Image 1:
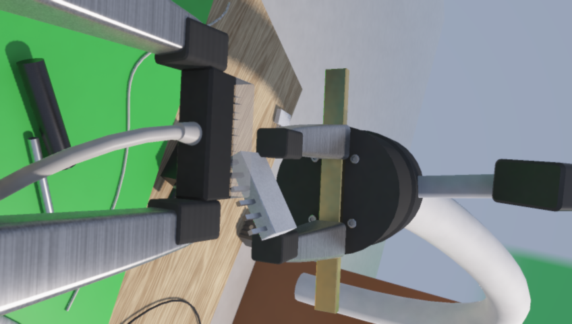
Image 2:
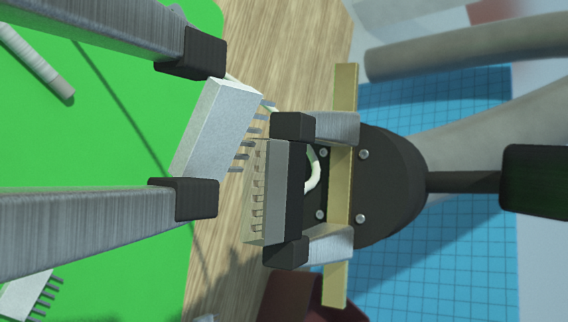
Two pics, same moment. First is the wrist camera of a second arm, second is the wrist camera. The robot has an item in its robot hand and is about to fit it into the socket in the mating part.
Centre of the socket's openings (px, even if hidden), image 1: [237, 140]
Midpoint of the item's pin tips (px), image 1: [235, 196]
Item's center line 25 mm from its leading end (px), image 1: [269, 193]
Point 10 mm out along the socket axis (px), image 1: [252, 142]
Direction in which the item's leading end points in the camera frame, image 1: [-0.41, -0.02, -0.91]
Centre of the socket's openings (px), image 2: [254, 191]
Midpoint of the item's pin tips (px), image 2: [257, 137]
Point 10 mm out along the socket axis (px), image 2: [234, 192]
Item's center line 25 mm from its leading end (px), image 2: [203, 131]
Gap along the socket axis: 0 mm
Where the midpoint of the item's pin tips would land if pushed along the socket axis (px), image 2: [257, 137]
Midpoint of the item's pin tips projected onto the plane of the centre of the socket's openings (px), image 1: [234, 196]
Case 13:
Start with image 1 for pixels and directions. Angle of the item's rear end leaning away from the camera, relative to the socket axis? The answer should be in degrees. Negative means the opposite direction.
0
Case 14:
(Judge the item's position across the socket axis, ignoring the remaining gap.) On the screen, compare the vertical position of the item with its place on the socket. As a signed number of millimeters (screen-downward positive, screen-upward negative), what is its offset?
+18 mm
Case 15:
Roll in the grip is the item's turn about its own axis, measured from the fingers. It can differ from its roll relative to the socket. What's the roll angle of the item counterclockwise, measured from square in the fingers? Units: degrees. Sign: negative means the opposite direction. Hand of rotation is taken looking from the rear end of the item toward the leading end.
-29
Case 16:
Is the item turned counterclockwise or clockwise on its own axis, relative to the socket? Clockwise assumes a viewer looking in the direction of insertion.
Clockwise
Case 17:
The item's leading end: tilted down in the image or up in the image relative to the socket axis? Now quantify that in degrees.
0°
